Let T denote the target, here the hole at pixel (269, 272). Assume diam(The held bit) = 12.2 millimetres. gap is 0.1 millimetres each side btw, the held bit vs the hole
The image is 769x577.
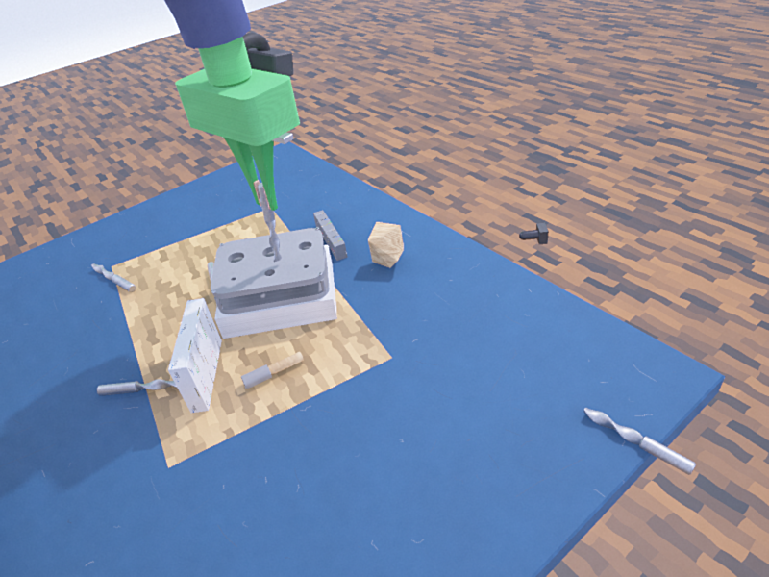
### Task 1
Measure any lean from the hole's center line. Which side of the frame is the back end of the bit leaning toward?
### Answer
Right

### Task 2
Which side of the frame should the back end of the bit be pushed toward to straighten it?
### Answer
Left

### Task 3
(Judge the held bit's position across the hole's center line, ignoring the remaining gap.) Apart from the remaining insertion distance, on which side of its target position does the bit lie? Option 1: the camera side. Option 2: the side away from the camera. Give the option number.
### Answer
2

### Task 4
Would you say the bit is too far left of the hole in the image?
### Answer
No

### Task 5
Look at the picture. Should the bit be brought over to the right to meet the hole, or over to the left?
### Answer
left

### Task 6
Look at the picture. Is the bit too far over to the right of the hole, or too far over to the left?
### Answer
right
